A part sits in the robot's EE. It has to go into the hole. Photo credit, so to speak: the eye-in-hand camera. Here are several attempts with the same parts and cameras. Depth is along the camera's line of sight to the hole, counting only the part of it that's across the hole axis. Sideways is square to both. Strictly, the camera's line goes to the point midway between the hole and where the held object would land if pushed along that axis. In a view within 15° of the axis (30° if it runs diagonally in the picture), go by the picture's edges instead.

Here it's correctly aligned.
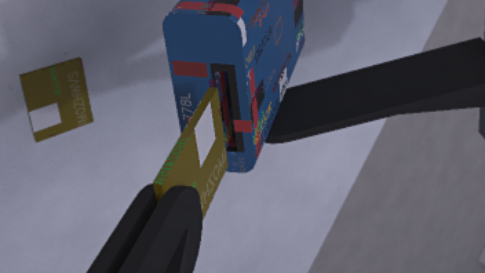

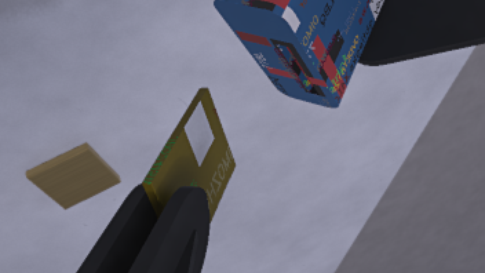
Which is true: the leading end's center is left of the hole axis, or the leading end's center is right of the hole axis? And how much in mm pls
Left, 11.5 mm
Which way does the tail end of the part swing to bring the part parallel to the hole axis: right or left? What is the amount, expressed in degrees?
Left, 1°
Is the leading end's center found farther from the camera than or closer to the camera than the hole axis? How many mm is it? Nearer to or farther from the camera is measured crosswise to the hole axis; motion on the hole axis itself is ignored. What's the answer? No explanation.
Farther, 9.9 mm
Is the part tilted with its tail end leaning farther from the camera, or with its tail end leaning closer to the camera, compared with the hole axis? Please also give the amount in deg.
Closer, 34°

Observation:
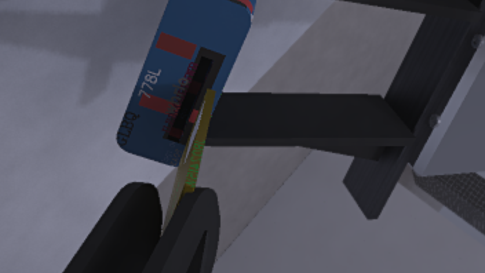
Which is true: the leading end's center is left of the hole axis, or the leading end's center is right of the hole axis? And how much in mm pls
Right, 3.6 mm
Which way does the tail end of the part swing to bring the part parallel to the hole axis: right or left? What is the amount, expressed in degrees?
Left, 2°
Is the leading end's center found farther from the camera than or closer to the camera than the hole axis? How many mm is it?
Farther, 5.7 mm
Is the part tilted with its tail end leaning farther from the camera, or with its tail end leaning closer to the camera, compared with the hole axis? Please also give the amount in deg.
Farther, 5°

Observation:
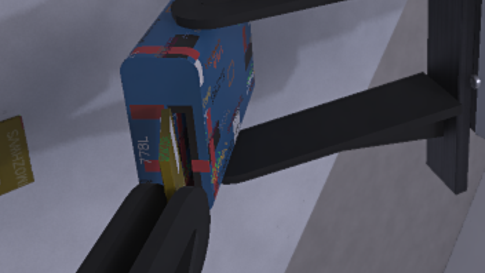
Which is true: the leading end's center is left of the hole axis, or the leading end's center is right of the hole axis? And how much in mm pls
Left, 2.2 mm
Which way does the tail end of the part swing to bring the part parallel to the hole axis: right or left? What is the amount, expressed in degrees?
Left, 10°
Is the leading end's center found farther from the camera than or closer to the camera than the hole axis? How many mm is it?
Closer, 3.9 mm
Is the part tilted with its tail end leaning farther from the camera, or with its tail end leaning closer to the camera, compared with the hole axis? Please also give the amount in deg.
Closer, 20°

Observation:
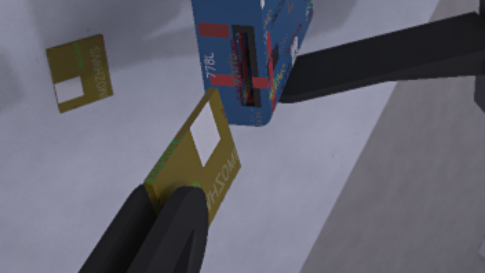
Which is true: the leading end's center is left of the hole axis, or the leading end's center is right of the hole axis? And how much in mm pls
Right, 2.1 mm
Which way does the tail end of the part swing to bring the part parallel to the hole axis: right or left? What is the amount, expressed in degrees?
Right, 3°
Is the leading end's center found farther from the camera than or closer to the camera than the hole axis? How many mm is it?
Closer, 2.3 mm

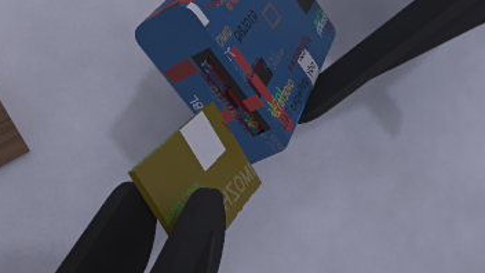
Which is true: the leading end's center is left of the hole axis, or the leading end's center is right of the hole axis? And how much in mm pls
Right, 6.3 mm
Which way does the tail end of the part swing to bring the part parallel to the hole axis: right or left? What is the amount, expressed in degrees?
Right, 9°
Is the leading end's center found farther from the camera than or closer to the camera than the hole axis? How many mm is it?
Farther, 3.2 mm
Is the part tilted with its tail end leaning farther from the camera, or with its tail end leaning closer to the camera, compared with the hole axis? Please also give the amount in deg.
Closer, 4°

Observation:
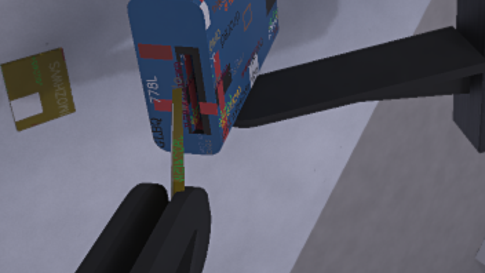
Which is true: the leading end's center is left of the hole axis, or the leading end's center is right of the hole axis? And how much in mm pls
Right, 0.9 mm
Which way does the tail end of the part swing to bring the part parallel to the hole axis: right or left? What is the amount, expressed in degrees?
Left, 19°
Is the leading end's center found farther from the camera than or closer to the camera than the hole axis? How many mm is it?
Farther, 1.7 mm

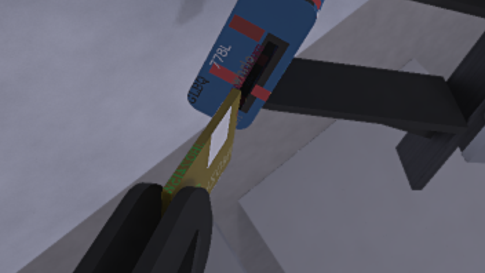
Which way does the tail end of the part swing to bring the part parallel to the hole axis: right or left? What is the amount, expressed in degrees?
Right, 5°
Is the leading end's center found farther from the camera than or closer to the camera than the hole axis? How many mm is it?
Farther, 2.5 mm
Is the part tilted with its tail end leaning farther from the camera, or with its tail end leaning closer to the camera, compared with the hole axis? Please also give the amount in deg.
Farther, 5°
